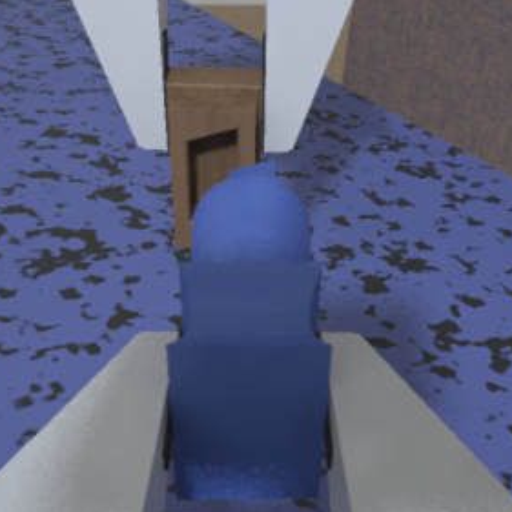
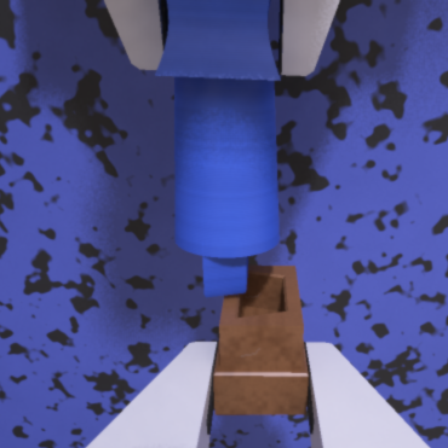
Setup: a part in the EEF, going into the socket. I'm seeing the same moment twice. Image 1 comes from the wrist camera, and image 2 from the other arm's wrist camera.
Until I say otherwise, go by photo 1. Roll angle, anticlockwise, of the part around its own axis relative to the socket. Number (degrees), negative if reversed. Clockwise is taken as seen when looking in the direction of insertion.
-0.2
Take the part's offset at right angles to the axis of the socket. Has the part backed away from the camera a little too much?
Yes
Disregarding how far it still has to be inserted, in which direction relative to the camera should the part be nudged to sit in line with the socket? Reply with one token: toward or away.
toward
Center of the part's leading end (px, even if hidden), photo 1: (251, 205)
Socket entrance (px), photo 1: (213, 184)
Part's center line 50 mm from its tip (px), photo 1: (249, 348)
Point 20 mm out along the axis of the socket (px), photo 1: (208, 230)
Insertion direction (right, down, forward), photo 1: [-0.06, -0.56, 0.83]
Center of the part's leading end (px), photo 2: (228, 277)
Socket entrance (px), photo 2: (262, 291)
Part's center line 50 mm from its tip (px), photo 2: (224, 64)
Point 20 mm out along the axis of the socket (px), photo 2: (263, 214)
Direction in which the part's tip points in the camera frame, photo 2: [-0.04, 0.90, 0.43]
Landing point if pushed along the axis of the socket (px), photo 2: (228, 283)
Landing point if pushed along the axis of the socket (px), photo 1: (251, 202)
